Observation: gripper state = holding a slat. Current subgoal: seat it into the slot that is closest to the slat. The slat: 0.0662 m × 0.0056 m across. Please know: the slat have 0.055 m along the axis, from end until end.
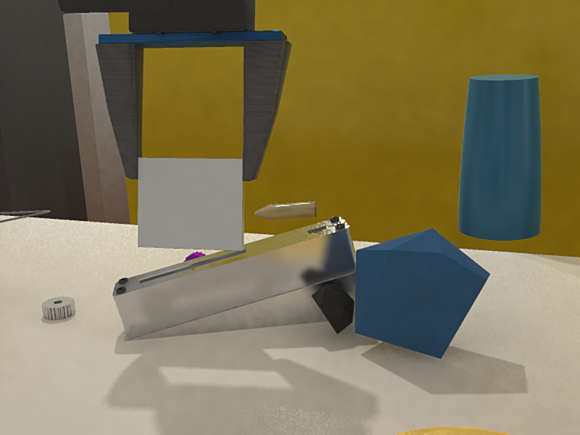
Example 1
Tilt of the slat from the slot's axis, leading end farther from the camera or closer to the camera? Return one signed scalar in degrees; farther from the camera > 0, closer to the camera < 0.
-11
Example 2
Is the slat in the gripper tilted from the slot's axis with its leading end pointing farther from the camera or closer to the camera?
Closer
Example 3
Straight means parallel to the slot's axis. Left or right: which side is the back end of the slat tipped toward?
Right
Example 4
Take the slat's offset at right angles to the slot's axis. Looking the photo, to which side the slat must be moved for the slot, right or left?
Left
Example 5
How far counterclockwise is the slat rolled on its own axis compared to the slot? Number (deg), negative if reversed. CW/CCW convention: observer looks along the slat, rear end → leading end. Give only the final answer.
-17
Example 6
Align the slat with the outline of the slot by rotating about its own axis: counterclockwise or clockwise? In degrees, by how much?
Counterclockwise, 17 deg
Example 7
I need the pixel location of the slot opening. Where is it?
(192, 265)
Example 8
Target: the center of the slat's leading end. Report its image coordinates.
(190, 248)
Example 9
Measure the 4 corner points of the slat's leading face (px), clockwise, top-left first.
(137, 247), (141, 246), (243, 250), (241, 250)
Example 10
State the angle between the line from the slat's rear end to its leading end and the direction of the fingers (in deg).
0 deg
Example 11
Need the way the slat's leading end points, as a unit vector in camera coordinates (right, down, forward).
[-0.02, 1.00, 0.05]
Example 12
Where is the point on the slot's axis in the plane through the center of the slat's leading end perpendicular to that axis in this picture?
(187, 249)
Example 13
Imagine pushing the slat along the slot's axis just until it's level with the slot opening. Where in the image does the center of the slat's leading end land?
(195, 264)
